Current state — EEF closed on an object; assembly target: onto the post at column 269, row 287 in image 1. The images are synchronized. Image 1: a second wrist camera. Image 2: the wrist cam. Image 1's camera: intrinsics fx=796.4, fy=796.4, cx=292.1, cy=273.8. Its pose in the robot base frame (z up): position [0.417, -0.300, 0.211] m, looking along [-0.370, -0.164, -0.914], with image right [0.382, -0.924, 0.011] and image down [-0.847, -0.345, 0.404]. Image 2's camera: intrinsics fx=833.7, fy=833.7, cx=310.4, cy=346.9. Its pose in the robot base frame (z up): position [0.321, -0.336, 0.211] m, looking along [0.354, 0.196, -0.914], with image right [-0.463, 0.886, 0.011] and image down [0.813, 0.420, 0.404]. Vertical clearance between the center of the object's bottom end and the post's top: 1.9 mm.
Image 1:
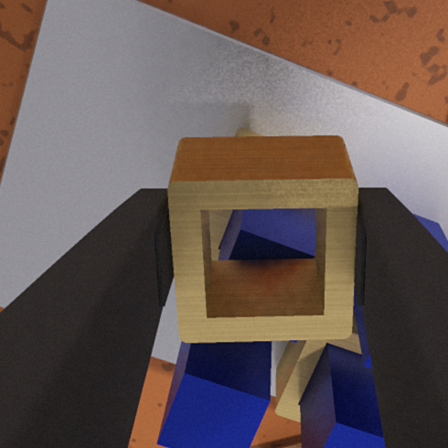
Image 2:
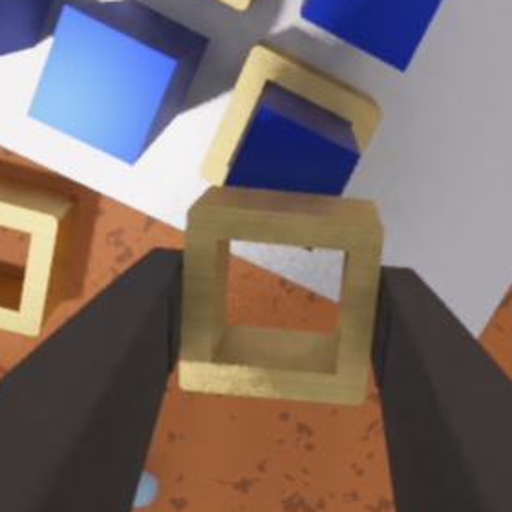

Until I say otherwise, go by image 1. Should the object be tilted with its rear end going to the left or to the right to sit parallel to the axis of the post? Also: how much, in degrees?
2.4° left
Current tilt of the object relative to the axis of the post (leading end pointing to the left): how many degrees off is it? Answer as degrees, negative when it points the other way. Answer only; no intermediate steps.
+2.4
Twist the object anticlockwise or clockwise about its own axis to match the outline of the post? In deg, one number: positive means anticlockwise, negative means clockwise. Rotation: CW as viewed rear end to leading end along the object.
-21.4
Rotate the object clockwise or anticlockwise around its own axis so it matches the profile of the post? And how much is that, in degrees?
21.4° clockwise
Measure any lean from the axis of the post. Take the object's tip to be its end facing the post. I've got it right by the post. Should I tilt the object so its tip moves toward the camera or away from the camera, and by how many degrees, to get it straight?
Tip away from the camera, 4.5°
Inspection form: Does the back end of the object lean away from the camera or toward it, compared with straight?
The back end leans 4.5° away from the camera.
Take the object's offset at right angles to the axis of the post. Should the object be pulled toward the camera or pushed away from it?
pushed
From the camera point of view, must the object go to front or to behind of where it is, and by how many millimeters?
To behind, 17.1 mm
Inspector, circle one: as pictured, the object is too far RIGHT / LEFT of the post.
Left
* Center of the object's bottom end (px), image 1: [262, 212]
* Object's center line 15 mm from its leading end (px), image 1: [264, 246]
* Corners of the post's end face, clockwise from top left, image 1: [240, 229], [332, 262], [296, 342], [207, 312]
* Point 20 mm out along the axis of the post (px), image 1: [267, 333]
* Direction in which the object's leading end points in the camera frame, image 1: [-0.05, -0.48, 0.88]
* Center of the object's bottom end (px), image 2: [284, 275]
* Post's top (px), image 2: [286, 181]
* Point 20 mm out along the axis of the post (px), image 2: [284, 209]
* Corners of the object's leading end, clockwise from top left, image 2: [205, 183], [377, 199], [359, 361], [197, 346]
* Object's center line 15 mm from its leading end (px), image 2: [280, 297]
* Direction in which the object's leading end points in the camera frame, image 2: [0.02, -0.33, 0.95]
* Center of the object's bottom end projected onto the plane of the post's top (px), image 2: [285, 272]
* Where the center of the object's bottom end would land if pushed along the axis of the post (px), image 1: [262, 208]
